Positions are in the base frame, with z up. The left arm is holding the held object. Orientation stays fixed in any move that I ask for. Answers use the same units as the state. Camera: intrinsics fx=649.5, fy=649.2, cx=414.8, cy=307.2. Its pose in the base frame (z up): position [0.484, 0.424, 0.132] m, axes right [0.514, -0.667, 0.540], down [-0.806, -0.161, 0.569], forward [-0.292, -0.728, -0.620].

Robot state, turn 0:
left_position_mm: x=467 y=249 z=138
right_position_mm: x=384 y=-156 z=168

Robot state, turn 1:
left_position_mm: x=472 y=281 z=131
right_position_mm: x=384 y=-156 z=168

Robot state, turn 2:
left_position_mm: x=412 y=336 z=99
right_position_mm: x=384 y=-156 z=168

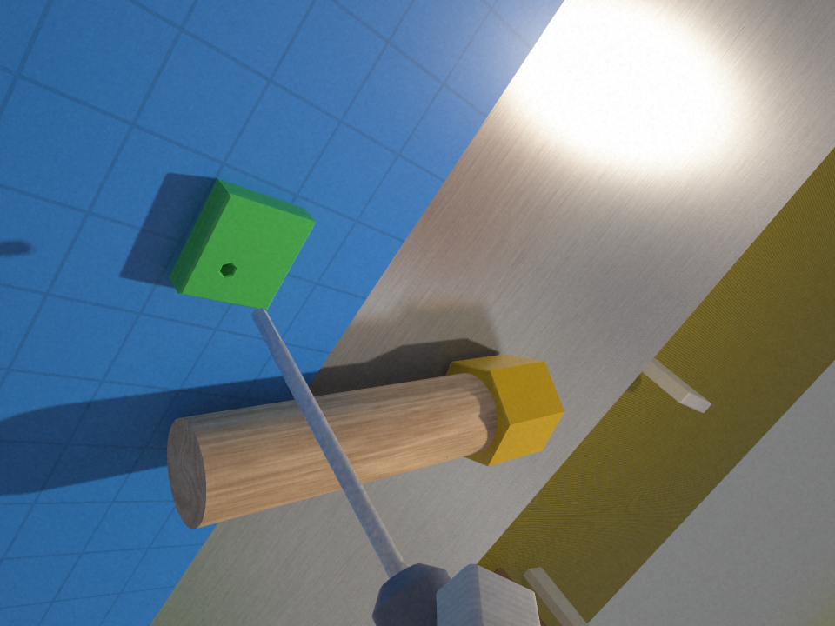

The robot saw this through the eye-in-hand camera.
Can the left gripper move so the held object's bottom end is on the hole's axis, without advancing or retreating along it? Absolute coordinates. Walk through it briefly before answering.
Now at x=412 y=336 z=99
Move by x=-1 y=0 z=0
x: 412 - 1 = 411
y: 336 + 0 = 336
z: 99 + 0 = 99
=> x=411 y=336 z=99
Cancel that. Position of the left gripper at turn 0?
x=467 y=249 z=138
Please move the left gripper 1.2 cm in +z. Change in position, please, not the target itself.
x=0 y=0 z=12
